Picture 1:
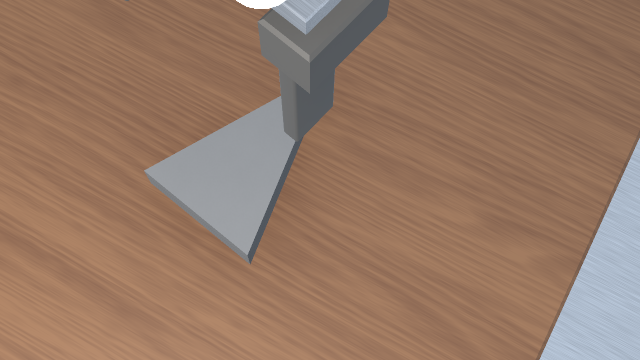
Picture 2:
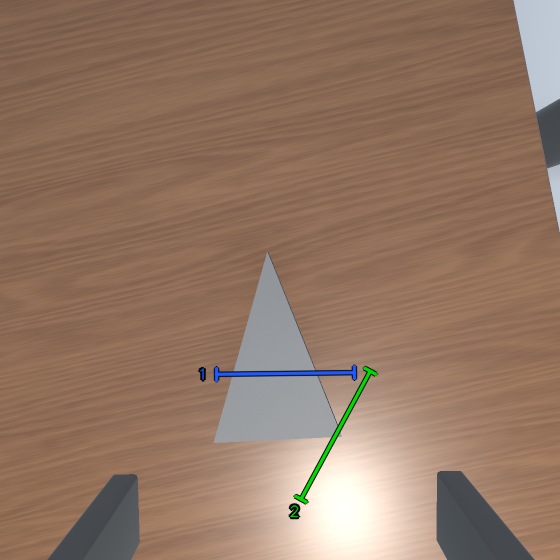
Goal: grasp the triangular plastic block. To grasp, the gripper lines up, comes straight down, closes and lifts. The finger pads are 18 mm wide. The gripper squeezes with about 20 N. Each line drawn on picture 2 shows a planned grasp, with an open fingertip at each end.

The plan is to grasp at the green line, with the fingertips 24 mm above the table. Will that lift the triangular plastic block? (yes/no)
no

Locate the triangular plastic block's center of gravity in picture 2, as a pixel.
[274, 373]
